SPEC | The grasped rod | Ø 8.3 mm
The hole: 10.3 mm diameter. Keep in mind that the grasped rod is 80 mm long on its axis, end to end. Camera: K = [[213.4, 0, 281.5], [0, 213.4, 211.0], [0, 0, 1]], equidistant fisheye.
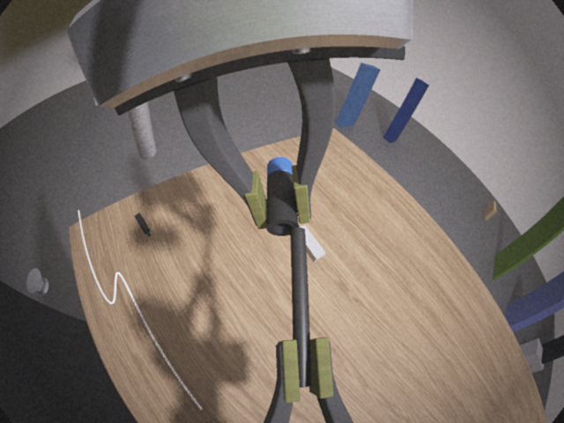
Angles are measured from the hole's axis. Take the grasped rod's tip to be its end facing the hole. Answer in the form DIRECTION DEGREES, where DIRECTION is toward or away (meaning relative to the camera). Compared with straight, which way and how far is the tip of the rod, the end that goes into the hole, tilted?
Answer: toward 7
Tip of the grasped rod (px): (297, 230)
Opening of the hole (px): (282, 228)
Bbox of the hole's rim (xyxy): [273, 223, 292, 233]
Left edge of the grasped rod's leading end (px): (290, 230)
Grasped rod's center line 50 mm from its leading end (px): (301, 326)
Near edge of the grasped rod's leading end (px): (297, 227)
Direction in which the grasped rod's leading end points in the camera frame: [-0.01, -0.88, 0.47]
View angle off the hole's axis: 60°
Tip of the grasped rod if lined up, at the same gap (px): (282, 230)
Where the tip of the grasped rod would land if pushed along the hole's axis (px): (297, 228)
